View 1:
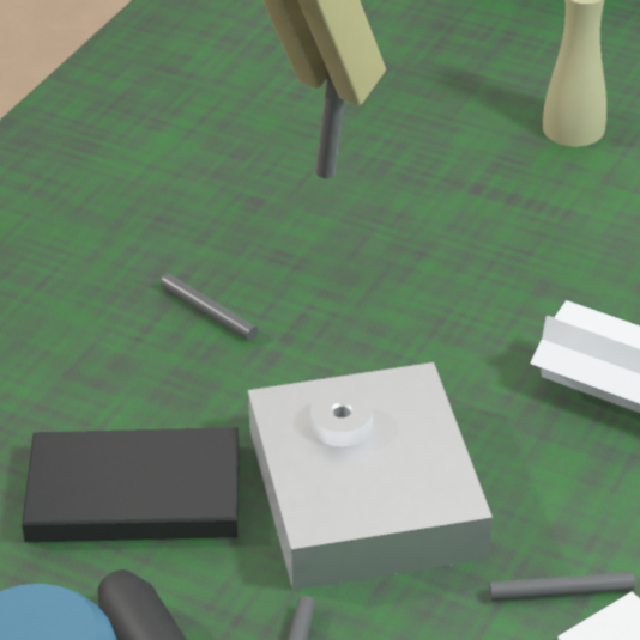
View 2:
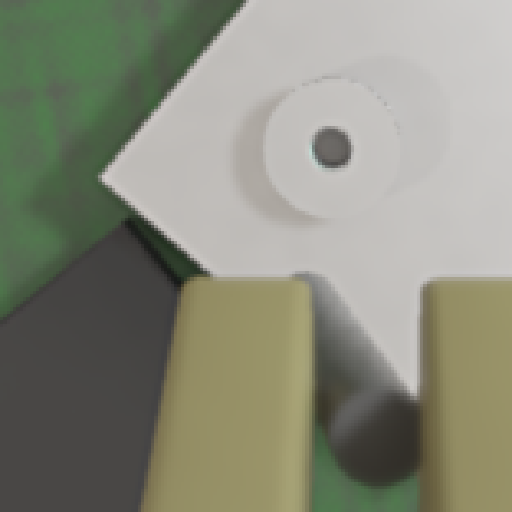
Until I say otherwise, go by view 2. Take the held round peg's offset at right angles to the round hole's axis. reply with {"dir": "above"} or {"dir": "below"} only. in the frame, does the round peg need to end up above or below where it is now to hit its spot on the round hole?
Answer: {"dir": "above"}

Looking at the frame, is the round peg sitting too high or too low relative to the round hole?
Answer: Too low

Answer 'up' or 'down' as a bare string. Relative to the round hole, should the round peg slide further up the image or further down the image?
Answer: up

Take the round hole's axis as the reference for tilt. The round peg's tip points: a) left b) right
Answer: a

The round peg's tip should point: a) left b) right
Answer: b
